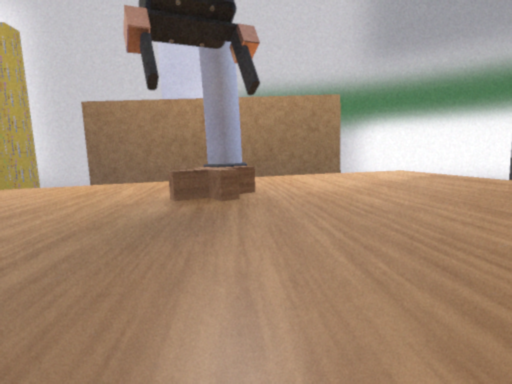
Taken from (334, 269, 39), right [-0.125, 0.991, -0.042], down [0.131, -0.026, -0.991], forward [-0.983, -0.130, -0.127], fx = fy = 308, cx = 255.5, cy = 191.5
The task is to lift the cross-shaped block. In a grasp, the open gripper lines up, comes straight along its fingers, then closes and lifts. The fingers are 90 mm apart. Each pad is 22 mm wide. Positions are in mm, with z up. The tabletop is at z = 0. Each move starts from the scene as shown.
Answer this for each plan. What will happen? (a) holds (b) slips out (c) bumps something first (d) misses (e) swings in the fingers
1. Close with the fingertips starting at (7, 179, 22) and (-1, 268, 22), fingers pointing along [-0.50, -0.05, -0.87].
c
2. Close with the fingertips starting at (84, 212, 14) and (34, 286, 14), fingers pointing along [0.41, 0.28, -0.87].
c
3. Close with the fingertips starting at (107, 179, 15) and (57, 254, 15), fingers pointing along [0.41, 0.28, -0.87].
a
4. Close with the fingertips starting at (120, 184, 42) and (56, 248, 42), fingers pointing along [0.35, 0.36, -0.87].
d
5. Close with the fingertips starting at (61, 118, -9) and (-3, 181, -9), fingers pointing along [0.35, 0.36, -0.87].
c
